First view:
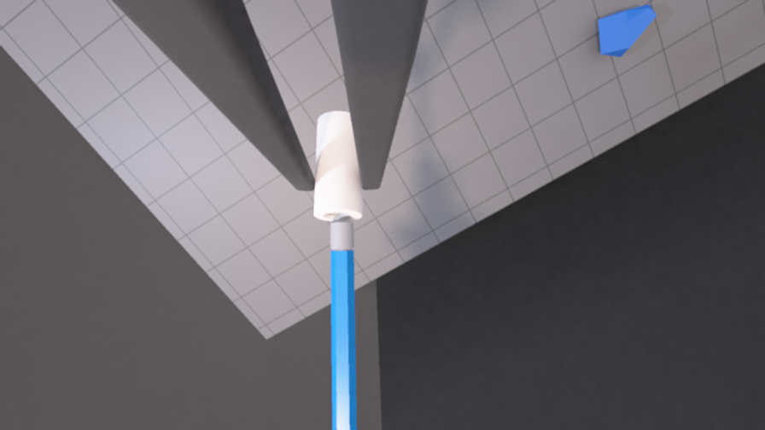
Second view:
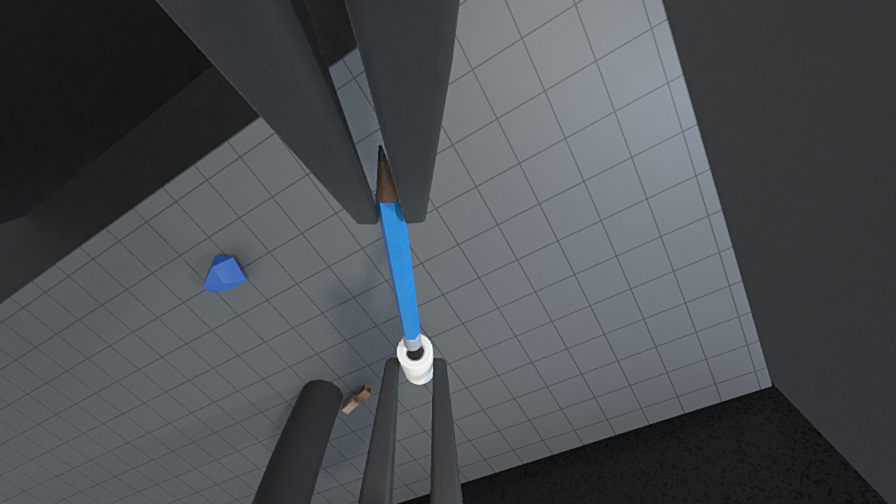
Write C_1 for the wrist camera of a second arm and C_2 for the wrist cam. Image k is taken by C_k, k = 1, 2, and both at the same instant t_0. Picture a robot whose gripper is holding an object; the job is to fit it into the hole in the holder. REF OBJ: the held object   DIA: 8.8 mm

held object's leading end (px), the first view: (341, 220)
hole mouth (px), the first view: (338, 216)
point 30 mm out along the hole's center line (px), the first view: (336, 299)
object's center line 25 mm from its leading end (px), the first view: (342, 286)
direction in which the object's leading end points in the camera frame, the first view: [-0.02, -1.00, 0.06]
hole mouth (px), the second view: (414, 350)
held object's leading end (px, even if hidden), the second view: (413, 343)
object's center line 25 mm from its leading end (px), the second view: (408, 317)
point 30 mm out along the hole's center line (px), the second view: (408, 330)
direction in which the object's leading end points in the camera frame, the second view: [0.01, 0.66, 0.75]
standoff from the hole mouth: 1 mm
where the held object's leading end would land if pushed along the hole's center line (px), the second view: (413, 344)
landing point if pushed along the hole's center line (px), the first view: (341, 218)
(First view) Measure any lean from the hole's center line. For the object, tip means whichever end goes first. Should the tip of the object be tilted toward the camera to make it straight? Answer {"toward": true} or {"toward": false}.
{"toward": false}
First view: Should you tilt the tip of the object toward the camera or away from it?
away
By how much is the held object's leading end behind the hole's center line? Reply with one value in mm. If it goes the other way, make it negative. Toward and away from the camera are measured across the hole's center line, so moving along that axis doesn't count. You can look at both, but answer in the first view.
3
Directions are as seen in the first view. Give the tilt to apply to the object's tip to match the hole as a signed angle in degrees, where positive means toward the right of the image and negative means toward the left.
+2°
